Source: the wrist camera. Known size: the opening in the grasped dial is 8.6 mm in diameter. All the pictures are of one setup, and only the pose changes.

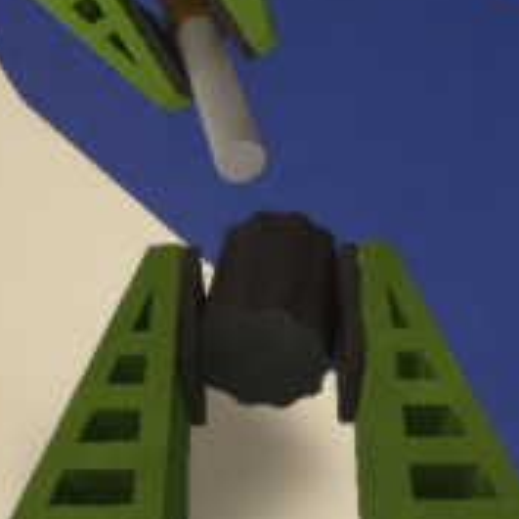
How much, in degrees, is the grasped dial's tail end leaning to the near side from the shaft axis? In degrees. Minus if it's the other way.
11

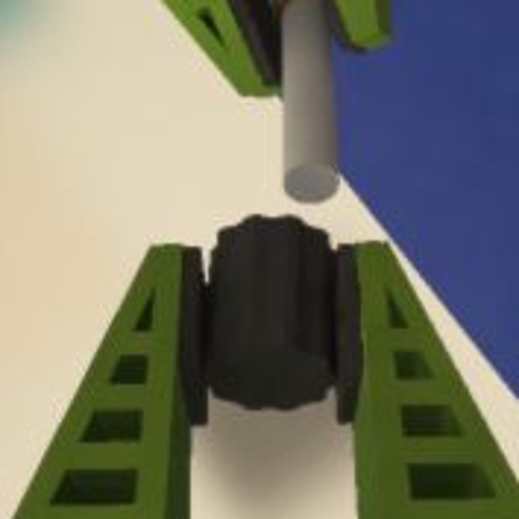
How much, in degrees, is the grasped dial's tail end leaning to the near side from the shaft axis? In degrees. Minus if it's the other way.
-4

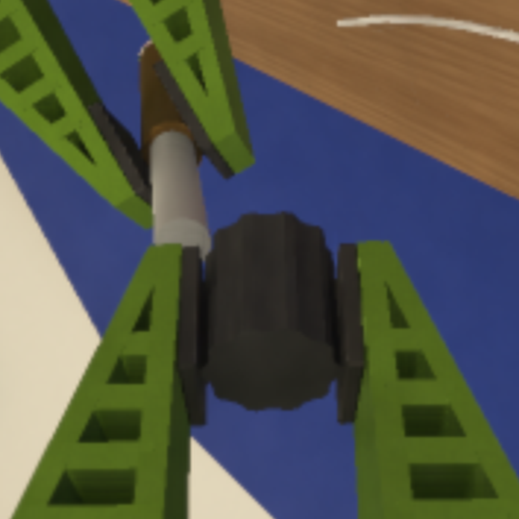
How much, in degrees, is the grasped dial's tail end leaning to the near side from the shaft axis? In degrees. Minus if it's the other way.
-19

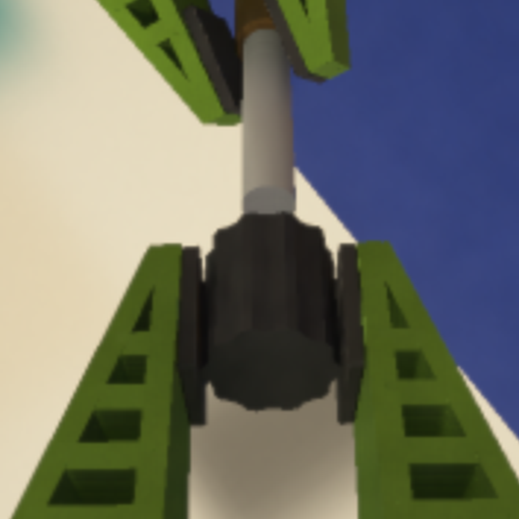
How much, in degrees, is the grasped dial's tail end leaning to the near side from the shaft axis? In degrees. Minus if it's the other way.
0

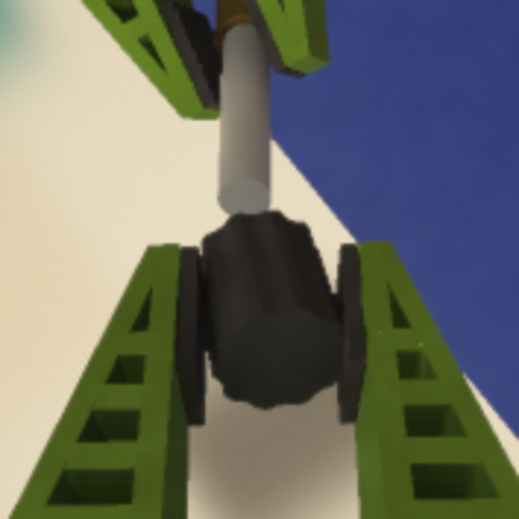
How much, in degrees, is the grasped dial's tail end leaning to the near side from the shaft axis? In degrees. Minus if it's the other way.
7

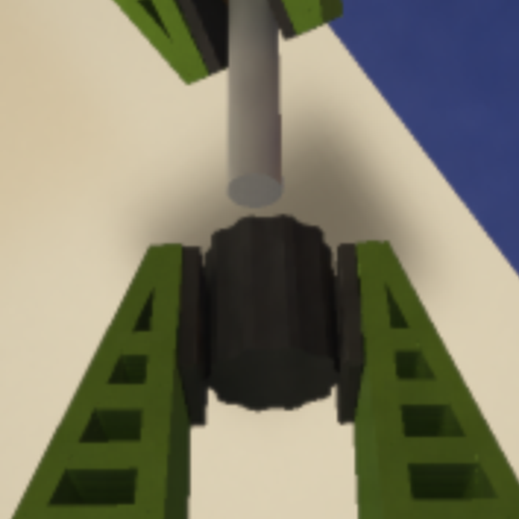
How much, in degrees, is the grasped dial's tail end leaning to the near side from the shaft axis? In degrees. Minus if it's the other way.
3

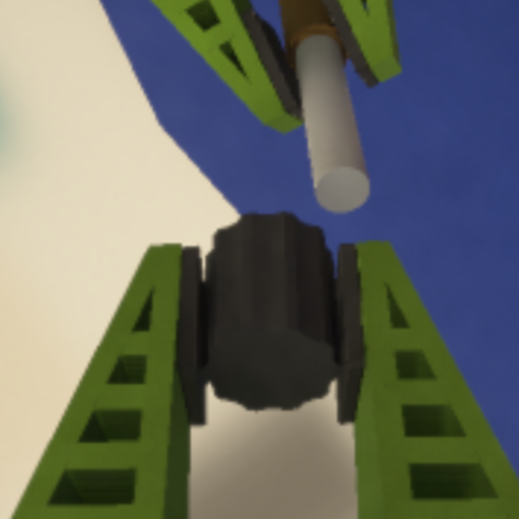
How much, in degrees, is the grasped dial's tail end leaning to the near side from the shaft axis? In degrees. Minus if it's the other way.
-5

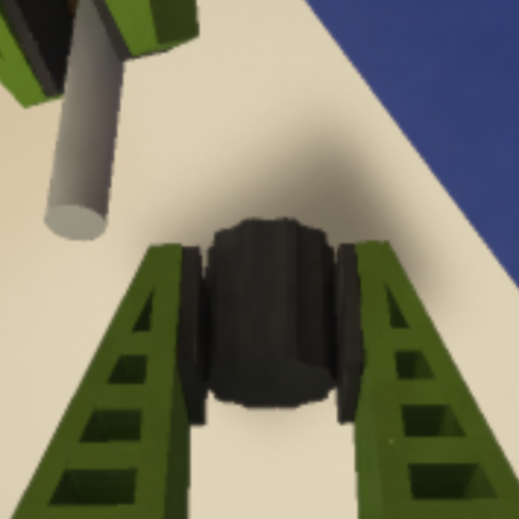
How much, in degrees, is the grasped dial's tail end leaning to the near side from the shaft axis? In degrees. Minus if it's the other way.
-3
